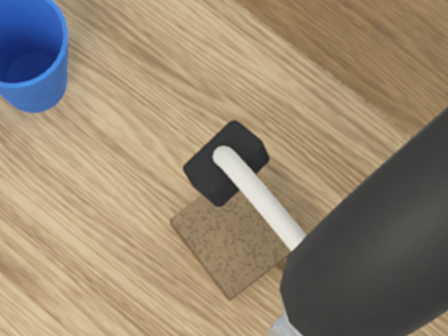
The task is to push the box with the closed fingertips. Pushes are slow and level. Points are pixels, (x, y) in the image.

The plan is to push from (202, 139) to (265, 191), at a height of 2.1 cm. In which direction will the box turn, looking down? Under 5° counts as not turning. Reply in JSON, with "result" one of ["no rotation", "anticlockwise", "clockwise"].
{"result": "clockwise"}
